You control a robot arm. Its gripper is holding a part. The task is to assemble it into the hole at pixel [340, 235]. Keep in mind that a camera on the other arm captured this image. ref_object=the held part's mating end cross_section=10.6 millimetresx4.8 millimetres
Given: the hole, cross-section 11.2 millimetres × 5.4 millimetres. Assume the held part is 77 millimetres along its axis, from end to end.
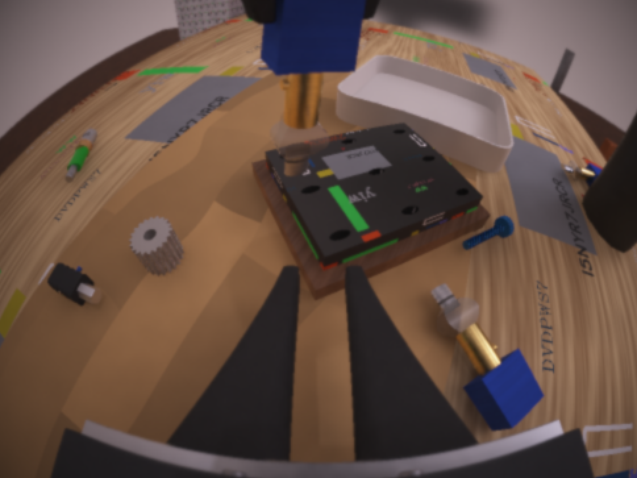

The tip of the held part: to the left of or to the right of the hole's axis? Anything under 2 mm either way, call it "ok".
left
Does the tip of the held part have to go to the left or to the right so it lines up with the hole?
right
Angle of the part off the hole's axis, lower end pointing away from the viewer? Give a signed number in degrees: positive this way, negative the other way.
0
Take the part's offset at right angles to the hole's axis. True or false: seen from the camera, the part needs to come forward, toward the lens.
True
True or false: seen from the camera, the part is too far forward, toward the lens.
False
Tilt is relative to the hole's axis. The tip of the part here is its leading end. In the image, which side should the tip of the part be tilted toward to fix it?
Right
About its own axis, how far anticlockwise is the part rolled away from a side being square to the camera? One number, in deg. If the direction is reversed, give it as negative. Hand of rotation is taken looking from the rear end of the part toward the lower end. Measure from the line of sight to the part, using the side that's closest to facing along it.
24
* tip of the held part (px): [296, 172]
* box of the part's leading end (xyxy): [285, 168, 307, 176]
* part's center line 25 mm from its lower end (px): [300, 122]
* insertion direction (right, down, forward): [-0.04, 0.58, 0.81]
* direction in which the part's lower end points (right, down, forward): [-0.13, 0.58, 0.80]
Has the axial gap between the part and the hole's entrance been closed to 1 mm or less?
no
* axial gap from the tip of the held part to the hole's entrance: 26.6 mm
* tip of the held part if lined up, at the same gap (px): [345, 194]
